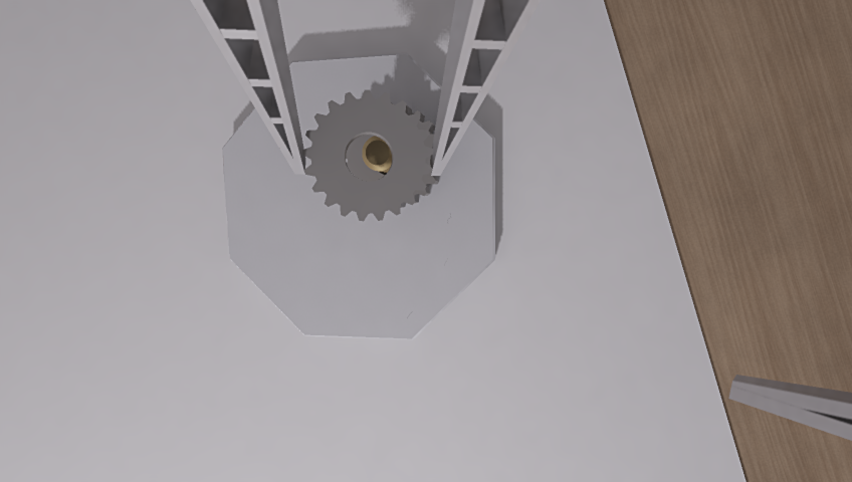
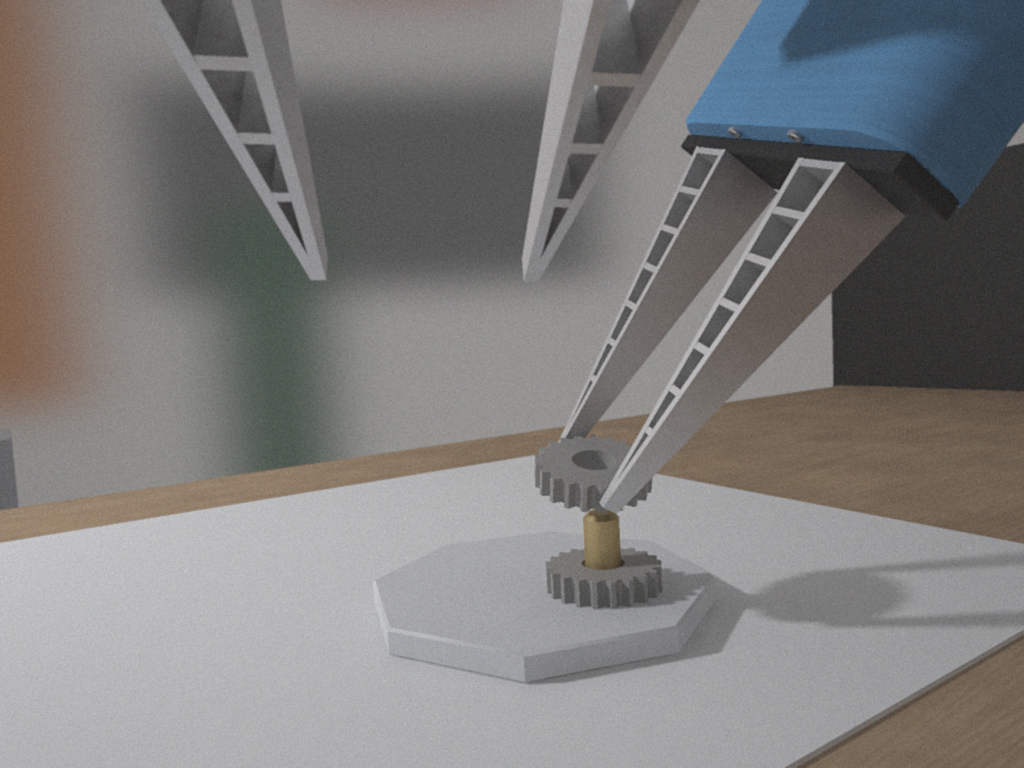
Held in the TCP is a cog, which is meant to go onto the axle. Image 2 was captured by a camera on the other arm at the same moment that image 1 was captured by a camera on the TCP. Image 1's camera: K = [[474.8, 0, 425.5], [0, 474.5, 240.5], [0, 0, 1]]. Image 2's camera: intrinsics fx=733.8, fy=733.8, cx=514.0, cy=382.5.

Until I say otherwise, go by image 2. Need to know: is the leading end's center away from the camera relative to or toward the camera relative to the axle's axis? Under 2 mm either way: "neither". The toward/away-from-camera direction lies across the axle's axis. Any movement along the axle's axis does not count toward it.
neither

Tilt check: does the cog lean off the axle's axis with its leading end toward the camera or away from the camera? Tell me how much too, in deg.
Away, 16.3°

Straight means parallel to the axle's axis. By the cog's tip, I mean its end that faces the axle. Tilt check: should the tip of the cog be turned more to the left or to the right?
right

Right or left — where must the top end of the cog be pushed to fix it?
It must be pushed to the left.
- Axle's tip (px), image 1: [377, 152]
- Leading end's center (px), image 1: [369, 158]
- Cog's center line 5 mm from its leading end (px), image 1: [369, 157]
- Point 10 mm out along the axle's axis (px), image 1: [369, 150]
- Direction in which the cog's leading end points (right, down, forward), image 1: [-0.12, -0.13, 0.99]
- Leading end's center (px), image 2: [592, 482]
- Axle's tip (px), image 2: [600, 511]
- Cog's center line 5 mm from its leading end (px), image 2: [593, 470]
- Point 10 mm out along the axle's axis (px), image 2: [599, 484]
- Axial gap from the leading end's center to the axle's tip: 1.1 cm
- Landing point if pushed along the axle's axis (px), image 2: [593, 512]
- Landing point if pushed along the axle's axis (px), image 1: [377, 160]
